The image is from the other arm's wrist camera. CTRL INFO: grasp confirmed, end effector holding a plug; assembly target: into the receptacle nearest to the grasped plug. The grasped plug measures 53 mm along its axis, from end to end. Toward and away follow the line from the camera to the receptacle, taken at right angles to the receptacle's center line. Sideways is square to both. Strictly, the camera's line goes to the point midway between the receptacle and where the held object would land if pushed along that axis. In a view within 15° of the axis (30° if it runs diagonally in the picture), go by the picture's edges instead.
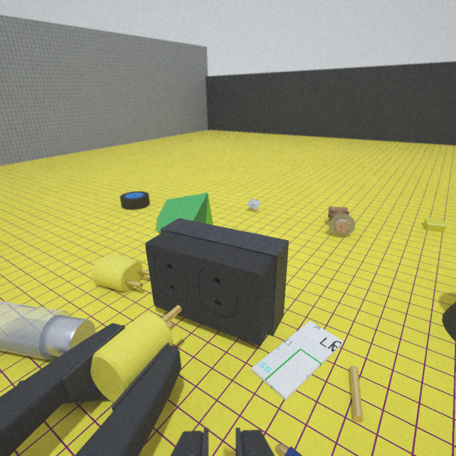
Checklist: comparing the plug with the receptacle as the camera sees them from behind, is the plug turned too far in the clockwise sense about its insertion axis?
Yes

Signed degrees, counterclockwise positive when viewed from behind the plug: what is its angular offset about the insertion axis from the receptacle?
-25

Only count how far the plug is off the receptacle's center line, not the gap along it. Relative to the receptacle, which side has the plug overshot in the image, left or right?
Left

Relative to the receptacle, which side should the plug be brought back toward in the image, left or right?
Right

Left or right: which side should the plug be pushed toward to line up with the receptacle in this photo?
right

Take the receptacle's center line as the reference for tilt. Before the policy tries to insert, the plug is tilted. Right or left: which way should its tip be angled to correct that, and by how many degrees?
Left, 2 degrees

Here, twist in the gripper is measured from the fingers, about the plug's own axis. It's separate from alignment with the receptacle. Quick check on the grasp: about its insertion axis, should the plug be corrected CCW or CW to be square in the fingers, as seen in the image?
CCW

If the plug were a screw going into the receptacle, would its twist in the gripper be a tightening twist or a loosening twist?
It would be a tightening twist of 25 degrees.

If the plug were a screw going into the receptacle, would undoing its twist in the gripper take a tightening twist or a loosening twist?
It would take a loosening twist of 25 degrees.
